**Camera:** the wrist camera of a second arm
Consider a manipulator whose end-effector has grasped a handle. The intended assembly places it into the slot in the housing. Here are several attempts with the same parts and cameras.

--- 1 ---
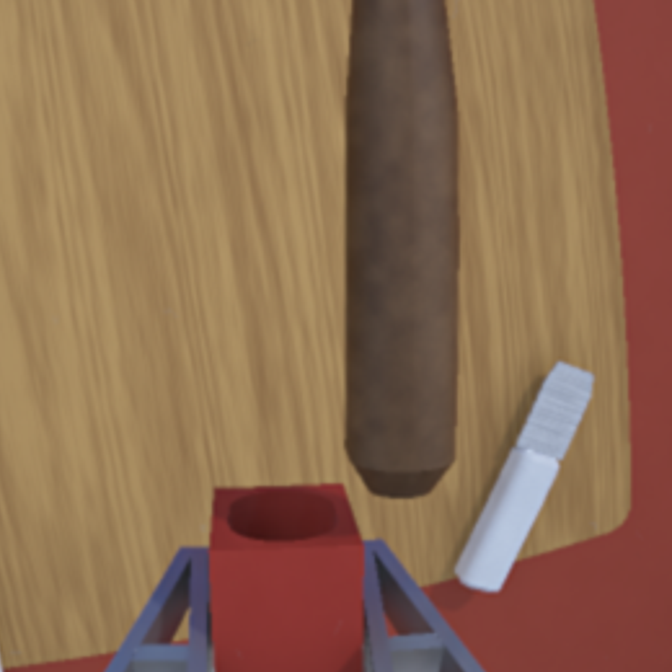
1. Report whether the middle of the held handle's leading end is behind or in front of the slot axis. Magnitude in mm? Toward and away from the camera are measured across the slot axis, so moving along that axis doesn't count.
8 mm in front
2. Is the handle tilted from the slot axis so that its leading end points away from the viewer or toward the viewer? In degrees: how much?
2° toward
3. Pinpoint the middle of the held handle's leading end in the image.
[397, 485]
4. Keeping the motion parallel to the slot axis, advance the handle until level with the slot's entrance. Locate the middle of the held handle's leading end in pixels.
[397, 535]
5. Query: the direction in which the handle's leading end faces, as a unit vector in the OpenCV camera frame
[0.00, 1.00, -0.01]
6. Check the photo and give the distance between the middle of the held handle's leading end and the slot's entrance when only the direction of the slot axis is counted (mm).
6

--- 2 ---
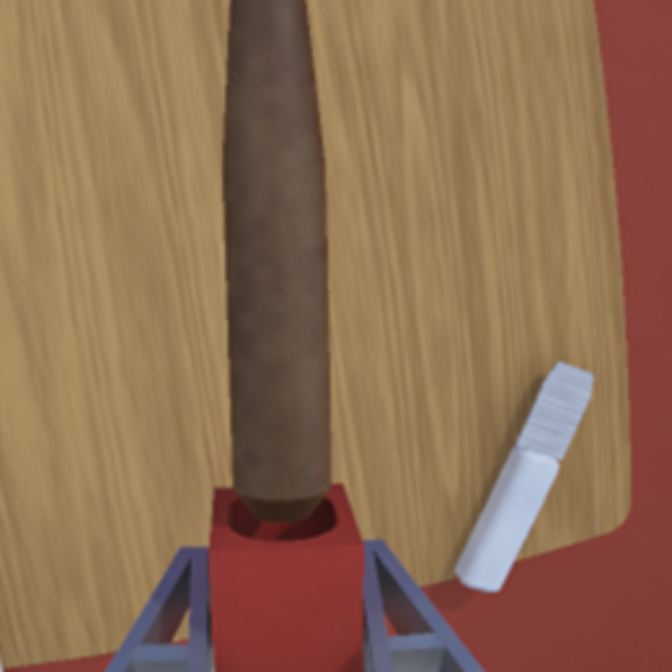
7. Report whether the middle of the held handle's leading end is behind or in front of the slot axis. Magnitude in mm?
0 mm
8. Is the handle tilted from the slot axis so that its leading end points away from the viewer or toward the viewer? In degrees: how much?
0°
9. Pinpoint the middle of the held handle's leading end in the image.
[282, 508]
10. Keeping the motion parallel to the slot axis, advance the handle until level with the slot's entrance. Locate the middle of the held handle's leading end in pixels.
[282, 514]
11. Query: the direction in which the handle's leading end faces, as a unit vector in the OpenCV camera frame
[0.03, 1.00, 0.03]
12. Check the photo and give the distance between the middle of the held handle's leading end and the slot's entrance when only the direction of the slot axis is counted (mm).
1

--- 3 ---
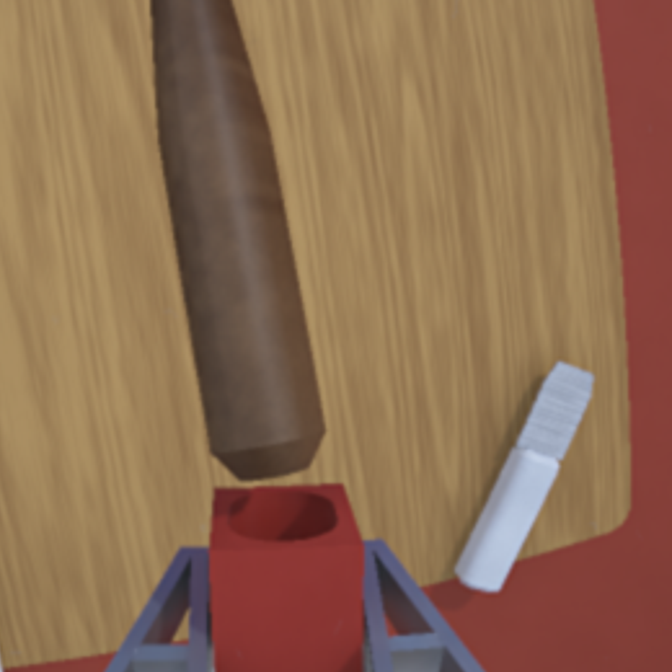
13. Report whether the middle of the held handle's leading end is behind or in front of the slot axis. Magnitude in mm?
2 mm in front
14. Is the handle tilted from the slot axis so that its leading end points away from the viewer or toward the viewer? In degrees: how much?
13° toward
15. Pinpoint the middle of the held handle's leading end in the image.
[275, 474]
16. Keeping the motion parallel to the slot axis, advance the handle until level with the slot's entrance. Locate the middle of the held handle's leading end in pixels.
[276, 520]
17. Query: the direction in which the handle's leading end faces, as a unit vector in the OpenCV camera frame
[0.17, 0.96, -0.21]
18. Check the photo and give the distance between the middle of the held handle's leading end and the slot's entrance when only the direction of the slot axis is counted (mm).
6

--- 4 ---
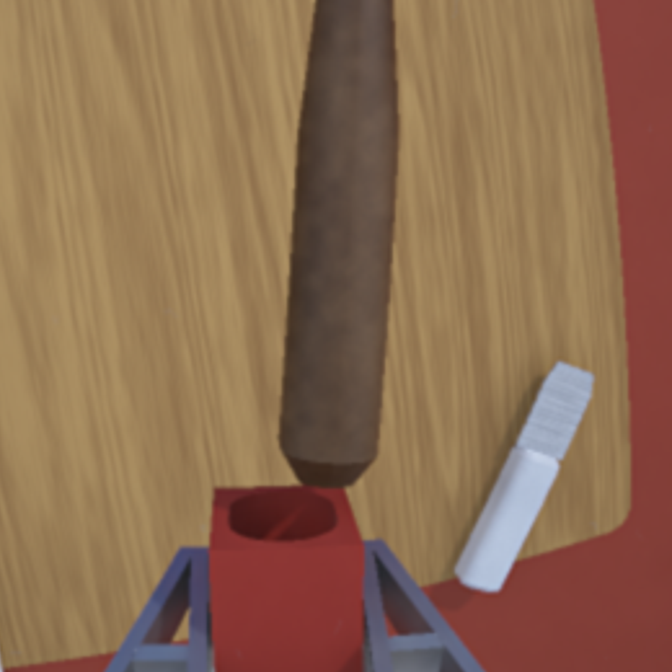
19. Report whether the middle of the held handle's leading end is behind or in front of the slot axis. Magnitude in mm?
2 mm behind
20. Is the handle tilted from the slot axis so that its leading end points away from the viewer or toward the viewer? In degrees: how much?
3° toward
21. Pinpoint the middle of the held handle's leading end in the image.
[324, 477]
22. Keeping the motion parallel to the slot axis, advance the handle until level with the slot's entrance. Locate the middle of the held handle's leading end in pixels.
[325, 508]
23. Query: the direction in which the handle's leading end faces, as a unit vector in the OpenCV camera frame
[-0.06, 1.00, -0.02]
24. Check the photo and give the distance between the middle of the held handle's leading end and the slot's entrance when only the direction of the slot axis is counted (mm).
4

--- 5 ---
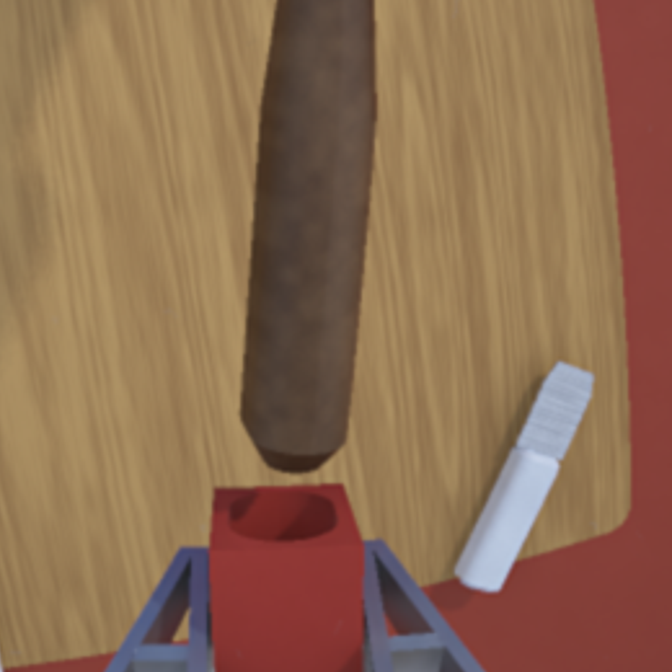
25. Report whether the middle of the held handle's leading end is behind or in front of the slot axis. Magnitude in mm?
1 mm behind
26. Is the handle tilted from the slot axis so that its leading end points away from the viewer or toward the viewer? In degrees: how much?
7° away
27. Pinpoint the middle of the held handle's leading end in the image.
[289, 456]
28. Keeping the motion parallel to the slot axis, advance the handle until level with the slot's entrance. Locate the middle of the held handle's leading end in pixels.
[290, 510]
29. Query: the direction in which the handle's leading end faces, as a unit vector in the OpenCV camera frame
[-0.06, 0.99, 0.15]
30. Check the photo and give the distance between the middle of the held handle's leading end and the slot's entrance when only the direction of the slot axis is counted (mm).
7

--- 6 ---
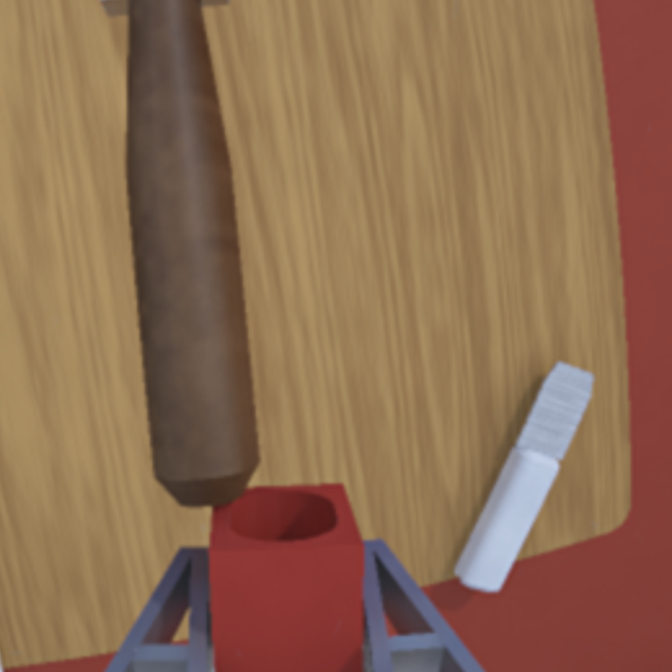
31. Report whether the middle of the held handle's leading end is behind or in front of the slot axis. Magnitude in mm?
4 mm behind
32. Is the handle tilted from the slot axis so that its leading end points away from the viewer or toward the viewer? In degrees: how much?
9° toward
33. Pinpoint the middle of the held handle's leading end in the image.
[211, 499]
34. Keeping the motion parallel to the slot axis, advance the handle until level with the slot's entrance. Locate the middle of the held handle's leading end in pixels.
[211, 506]
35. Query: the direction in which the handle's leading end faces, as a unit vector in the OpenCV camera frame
[0.10, 0.99, -0.13]
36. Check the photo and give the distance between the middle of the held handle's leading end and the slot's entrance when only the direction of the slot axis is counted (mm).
1
